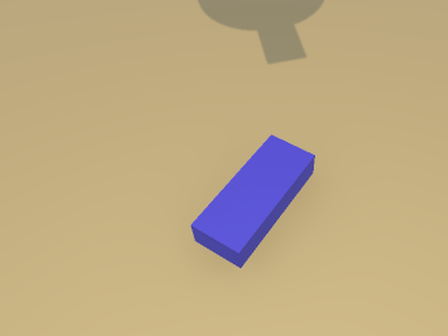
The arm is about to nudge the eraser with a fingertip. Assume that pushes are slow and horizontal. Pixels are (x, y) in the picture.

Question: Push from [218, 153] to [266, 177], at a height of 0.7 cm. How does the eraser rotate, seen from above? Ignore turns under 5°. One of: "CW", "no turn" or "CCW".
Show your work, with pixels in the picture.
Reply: In the picture, it goes mostly right.
The center of mass is at [257, 196].
The push's line passes above the center of mass.
Pushing right, above the center of mass, turns it clockwise.
Answer: CW
